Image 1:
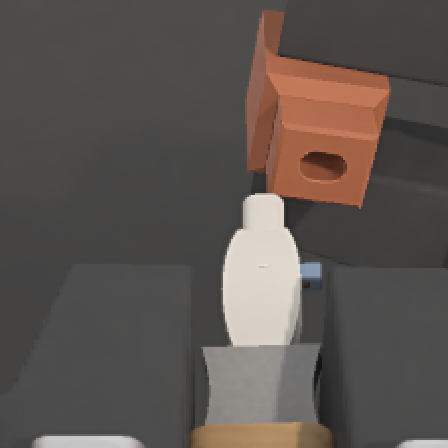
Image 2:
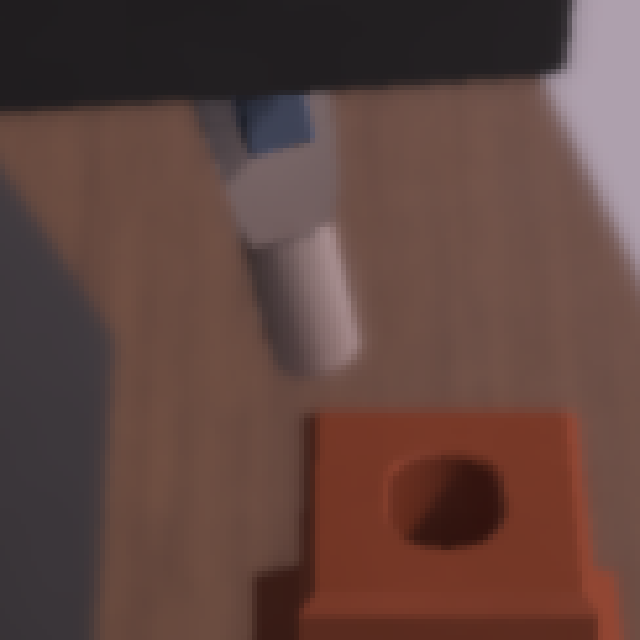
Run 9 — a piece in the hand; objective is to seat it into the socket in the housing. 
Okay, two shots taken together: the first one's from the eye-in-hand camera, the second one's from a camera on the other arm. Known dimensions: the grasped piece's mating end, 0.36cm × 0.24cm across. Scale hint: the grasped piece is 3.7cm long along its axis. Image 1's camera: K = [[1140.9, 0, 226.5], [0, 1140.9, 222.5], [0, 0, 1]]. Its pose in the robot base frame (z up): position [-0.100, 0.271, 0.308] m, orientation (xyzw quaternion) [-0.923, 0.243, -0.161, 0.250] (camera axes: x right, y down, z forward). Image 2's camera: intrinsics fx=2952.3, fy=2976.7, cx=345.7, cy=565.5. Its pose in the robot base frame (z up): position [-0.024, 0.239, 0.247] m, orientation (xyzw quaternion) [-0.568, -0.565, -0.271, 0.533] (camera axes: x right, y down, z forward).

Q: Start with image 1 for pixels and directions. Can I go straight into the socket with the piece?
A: Not yet. Swing the piece's rear end 2° right and 11° towards the camera, pivoting on its tip. Roll it 13° clockwise, as seen from its rear end. Move the piece 5.5 mm right and 2.2 mm towards the camera. Then guide it straight in.
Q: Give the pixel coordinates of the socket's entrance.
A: [322, 167]
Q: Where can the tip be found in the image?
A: [263, 203]
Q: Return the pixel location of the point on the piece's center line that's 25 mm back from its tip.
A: [261, 430]
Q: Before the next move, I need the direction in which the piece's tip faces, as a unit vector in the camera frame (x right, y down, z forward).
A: [0.03, -0.68, 0.73]
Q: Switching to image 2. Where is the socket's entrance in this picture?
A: [444, 497]
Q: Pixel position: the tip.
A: [311, 342]
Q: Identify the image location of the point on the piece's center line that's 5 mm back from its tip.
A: [273, 183]
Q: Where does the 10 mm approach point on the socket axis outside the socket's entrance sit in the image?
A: [452, 158]
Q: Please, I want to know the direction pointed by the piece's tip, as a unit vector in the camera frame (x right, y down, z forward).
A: [0.19, 0.77, 0.61]
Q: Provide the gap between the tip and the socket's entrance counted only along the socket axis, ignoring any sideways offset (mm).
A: 1.7 mm
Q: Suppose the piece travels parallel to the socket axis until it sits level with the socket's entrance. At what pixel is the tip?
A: [312, 393]
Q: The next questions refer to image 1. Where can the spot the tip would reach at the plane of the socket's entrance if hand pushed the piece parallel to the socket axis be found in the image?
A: [263, 193]
